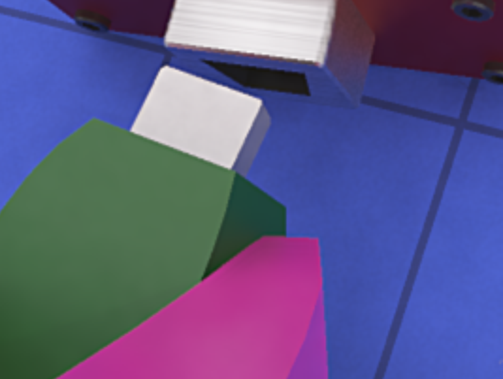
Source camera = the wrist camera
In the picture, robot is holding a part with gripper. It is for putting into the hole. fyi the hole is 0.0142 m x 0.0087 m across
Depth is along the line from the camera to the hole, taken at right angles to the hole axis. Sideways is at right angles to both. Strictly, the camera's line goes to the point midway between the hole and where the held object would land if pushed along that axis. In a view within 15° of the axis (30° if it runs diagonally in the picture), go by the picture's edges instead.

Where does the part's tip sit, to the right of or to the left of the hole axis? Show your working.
Tip at [227, 95], hole at [264, 79]
Gap along the axis ≈ 4.1 mm
Pushed straight in, it lands at [235, 64]
Its miss has a component of 32.0 px to the left
Scale that way ≈ 8.36 px/mm
Offset = 32.0 / 8.36 = 3.8 mm
Final answer: Left
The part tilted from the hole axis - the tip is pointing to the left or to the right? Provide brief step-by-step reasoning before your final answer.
Tip at [227, 95]
30 mm back along its center line: [119, 321]
If it were straight, that would be at [164, 335]
The difference has a component of 48.4 px to the left
At about 9.08 px/mm, that's 48.4 / 9.08 = 5.3 mm
Its tail end leans asin(5.3 / 30) = 10° that way, so its tip points to the right
Final answer: Right
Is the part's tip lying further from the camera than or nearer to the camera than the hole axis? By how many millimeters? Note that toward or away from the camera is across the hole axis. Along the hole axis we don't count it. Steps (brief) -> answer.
Tip at [227, 95], hole at [264, 79]
Gap along the axis ≈ 4.1 mm
Pushed straight in, it lands at [235, 64]
Its miss has a component of 6.3 px nearer to the camera
Scale that way ≈ 2.35 px/mm
Offset = 6.3 / 2.35 = 2.7 mm
Final answer: Nearer, 2.7 mm
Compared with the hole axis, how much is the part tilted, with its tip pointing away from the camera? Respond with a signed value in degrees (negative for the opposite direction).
-5
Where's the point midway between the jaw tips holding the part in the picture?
[155, 271]
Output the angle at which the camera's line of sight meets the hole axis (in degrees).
73°
